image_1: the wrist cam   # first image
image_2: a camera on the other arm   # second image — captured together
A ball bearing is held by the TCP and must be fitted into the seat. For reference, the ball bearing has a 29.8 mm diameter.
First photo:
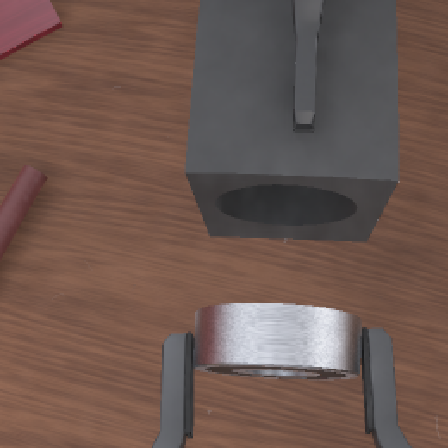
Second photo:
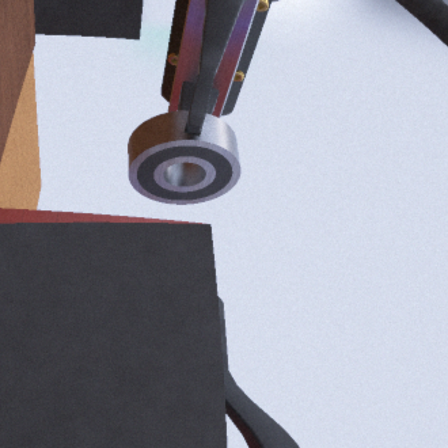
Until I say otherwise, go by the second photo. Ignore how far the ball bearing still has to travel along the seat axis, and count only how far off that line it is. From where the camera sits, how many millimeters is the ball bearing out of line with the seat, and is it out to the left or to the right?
20.4 mm, to the right

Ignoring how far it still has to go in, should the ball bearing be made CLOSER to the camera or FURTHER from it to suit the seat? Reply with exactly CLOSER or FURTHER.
CLOSER

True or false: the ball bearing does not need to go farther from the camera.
True

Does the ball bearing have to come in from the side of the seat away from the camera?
Yes
